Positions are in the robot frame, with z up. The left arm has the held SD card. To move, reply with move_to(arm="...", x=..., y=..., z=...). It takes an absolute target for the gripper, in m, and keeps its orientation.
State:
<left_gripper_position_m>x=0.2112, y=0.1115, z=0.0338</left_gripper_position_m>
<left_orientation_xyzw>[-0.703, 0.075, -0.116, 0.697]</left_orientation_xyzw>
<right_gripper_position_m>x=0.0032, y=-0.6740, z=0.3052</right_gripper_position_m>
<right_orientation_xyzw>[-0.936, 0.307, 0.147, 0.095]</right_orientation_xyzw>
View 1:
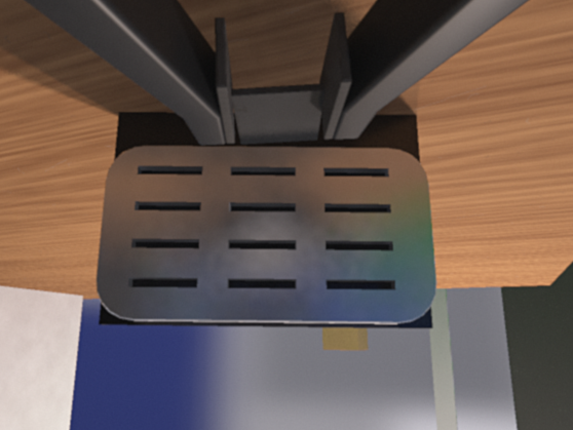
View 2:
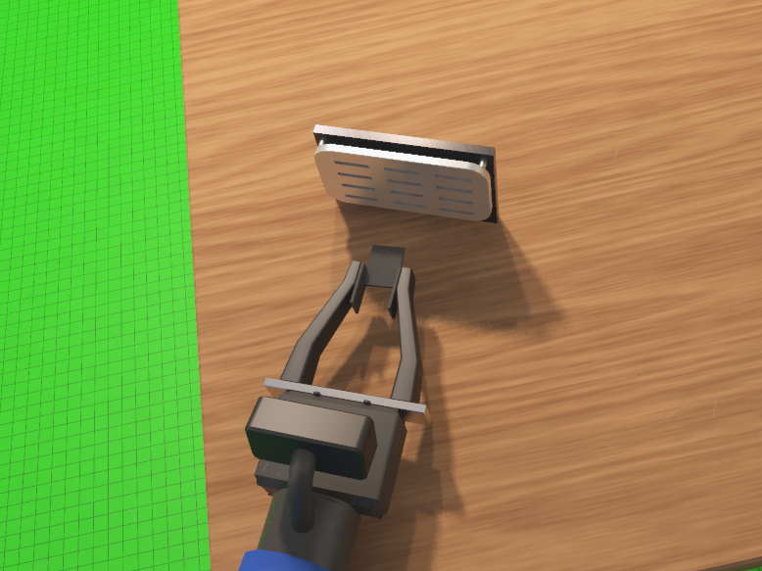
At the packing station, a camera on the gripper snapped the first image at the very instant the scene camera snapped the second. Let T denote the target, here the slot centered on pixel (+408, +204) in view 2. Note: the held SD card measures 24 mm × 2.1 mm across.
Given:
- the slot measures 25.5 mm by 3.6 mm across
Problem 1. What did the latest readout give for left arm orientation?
[-0.703, 0.075, -0.116, 0.697]
